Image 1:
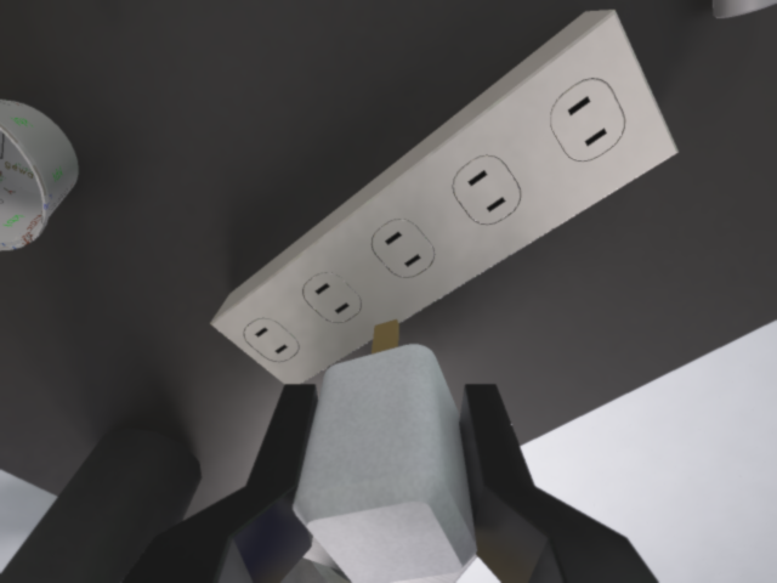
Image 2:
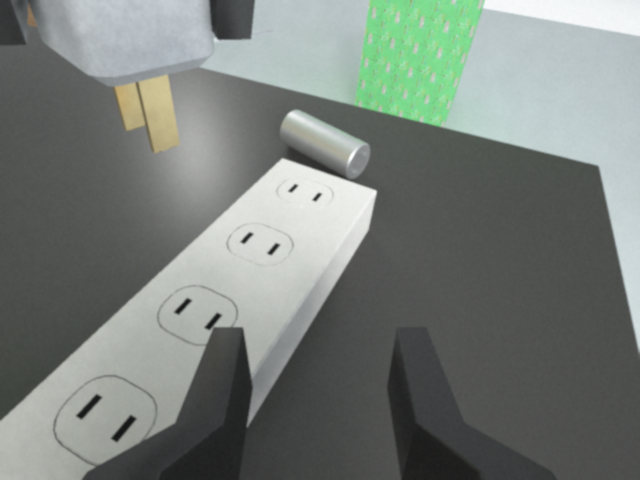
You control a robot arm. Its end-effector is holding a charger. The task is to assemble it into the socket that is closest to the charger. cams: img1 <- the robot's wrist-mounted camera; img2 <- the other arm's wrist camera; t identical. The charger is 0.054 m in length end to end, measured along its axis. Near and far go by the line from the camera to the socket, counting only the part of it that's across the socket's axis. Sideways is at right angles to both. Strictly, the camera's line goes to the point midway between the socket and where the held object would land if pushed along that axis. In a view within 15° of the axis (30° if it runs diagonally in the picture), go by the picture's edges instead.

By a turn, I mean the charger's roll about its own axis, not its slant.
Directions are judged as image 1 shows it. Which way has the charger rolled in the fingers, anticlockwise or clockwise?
anticlockwise
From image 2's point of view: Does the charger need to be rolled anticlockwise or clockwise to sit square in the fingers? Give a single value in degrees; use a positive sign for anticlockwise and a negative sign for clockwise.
-20.7
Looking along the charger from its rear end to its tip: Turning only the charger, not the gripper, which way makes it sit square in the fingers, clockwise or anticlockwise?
clockwise
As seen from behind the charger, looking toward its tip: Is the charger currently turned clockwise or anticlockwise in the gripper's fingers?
anticlockwise
